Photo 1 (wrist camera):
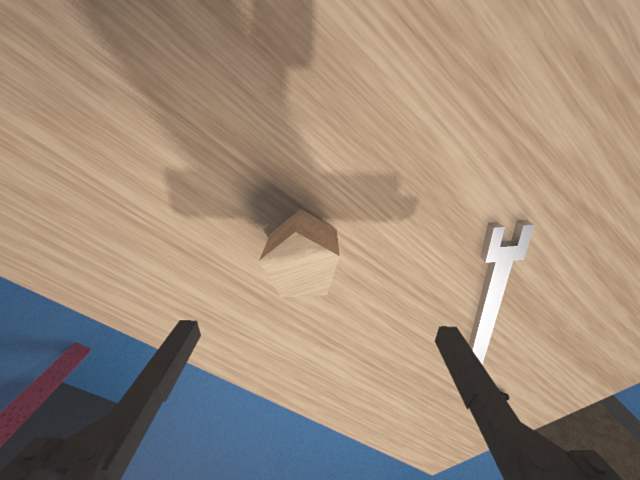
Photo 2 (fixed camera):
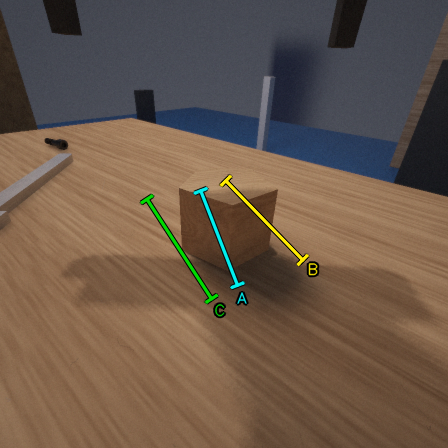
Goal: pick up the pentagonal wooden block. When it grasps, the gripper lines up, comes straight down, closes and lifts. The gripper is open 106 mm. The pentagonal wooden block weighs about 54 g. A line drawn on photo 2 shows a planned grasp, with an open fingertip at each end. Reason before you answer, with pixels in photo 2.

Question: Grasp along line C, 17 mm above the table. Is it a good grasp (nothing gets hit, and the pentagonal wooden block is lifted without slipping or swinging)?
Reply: Open fingertips: [146, 199] and [211, 298]
Way in: clear.
Between the pads: nothing. They close 4 mm to the side of it.
Answer: No.
